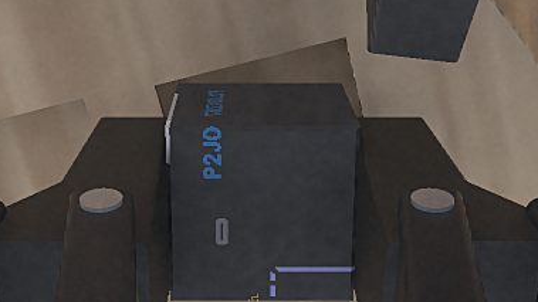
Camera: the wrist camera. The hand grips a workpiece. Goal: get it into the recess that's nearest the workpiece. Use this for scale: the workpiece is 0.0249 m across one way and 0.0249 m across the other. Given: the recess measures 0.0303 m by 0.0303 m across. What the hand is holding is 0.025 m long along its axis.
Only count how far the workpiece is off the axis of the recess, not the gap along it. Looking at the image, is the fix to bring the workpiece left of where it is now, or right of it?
The fix is to bring it right.

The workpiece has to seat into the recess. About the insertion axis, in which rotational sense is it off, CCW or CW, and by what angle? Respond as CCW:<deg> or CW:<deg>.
CW:14

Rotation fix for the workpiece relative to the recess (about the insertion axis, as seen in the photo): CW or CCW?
CCW
